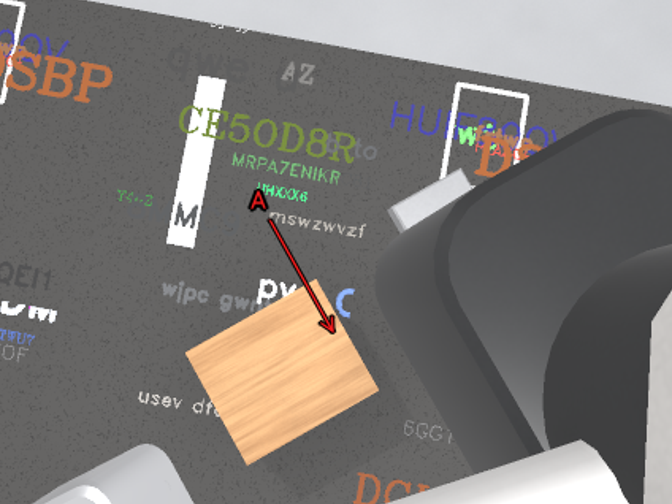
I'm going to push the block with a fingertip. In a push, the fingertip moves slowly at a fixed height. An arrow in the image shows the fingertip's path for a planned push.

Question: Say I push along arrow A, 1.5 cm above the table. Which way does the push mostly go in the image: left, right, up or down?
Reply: down

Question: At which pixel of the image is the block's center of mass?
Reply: (280, 368)

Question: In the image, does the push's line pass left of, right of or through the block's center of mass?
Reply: Right of it

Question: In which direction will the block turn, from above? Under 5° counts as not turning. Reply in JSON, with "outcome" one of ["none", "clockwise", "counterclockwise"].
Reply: {"outcome": "clockwise"}
